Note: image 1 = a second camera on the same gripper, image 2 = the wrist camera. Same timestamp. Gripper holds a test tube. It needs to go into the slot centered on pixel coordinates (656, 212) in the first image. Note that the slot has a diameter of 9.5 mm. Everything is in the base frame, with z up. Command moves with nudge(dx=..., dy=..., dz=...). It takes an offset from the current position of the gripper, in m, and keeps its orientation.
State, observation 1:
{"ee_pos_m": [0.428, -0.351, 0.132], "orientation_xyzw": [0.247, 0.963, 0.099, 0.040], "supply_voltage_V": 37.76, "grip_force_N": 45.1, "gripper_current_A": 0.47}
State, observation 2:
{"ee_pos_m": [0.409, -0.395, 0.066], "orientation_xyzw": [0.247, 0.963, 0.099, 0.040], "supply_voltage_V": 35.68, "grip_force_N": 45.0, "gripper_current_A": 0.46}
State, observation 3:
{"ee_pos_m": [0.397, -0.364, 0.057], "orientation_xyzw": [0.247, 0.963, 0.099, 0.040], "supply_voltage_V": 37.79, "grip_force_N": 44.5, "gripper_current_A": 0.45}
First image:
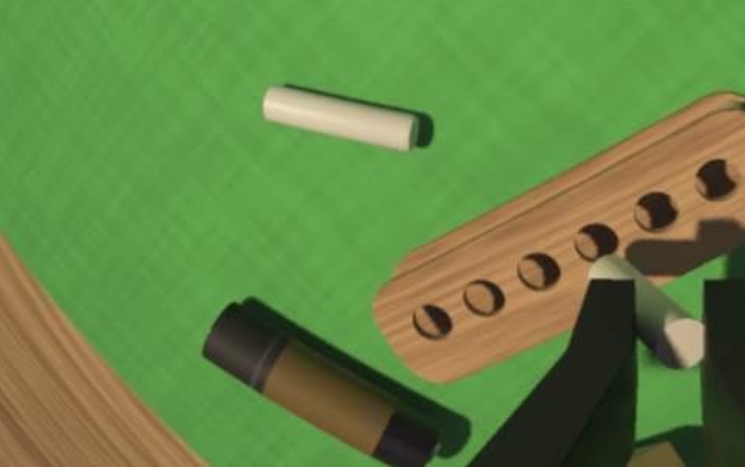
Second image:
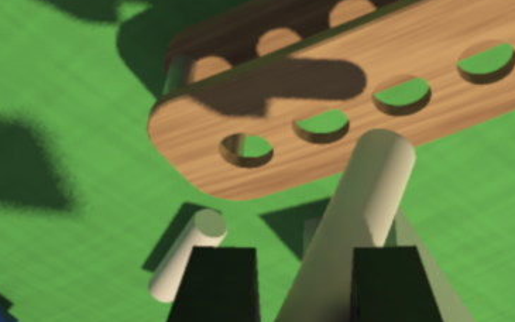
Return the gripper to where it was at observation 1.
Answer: nudge(dx=0.031, dy=0.013, dz=0.075)
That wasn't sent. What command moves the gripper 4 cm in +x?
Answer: nudge(dx=0.040, dy=0.000, dz=0.000)
